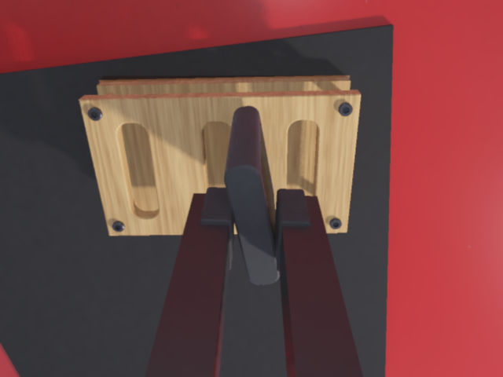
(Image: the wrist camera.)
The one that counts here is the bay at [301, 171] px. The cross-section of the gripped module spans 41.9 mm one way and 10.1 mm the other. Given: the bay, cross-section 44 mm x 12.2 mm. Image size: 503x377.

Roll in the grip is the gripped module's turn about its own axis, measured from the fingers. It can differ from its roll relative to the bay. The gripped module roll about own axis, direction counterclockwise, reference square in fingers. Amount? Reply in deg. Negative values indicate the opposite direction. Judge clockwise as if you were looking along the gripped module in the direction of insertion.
12

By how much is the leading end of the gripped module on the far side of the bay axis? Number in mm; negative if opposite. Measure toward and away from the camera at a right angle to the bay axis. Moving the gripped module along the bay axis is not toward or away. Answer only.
-10.8

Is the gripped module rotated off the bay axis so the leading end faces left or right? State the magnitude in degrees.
0°

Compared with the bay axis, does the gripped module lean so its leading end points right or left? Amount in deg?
0°

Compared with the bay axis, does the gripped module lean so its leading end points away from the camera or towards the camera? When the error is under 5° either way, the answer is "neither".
neither

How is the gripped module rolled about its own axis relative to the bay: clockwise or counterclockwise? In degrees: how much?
counterclockwise, 9°

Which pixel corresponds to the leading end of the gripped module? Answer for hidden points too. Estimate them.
(254, 156)

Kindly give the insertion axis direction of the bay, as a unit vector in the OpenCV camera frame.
[0.01, -0.48, 0.88]

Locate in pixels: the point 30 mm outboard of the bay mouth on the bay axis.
(309, 208)

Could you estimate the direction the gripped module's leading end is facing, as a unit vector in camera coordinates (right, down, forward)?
[0.01, -0.48, 0.88]

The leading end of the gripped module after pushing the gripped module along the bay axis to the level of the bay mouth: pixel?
(254, 152)
